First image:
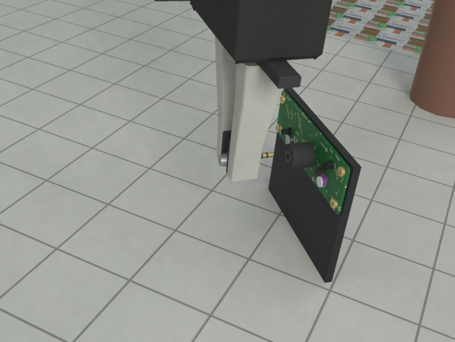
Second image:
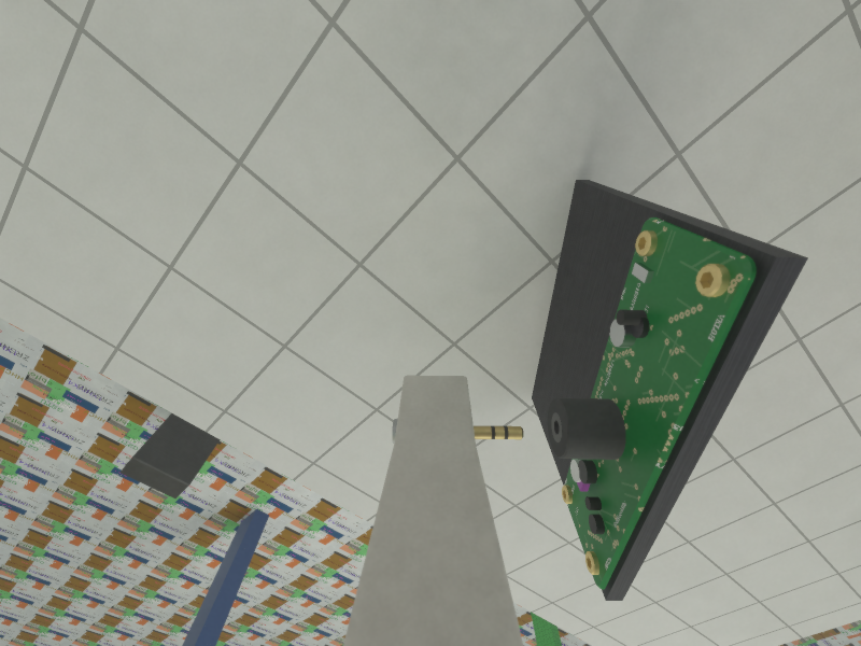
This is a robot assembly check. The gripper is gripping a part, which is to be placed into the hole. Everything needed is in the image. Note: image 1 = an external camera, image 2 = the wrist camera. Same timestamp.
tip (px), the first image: (273, 154)
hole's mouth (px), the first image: (287, 156)
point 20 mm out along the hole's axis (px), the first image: (258, 159)
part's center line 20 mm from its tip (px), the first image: (243, 157)
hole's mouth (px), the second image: (556, 427)
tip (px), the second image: (522, 432)
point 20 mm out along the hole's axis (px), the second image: (485, 425)
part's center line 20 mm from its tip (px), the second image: (449, 431)
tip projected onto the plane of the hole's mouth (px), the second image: (559, 433)
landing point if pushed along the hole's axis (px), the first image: (288, 152)

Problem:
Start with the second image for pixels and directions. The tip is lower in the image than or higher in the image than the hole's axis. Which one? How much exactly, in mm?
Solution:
2 mm lower

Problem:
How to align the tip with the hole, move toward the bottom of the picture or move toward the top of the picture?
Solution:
up

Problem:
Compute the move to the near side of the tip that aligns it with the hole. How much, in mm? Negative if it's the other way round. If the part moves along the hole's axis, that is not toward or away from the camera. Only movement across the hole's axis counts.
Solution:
-2

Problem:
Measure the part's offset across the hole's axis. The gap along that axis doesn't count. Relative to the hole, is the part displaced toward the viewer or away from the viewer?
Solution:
Toward the viewer

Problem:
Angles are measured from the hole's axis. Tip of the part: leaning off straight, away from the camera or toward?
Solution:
Toward

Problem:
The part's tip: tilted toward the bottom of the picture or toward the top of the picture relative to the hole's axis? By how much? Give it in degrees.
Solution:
0°
